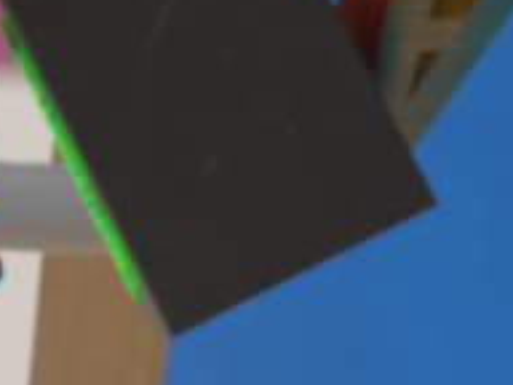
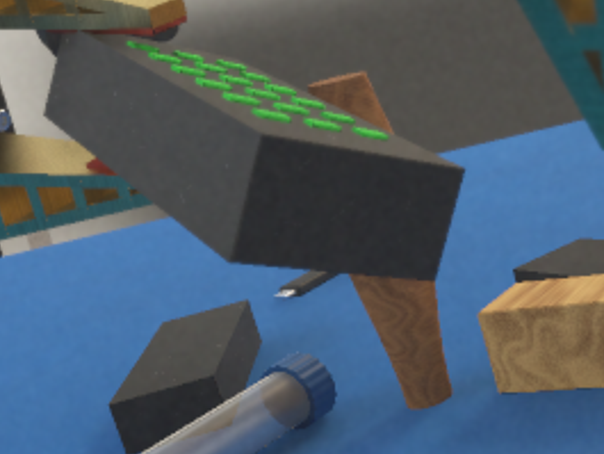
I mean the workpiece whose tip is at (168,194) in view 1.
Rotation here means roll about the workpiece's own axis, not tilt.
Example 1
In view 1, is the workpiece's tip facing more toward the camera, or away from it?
Away

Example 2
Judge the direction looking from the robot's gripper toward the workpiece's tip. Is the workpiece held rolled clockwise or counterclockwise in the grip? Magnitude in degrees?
Counterclockwise, 27°
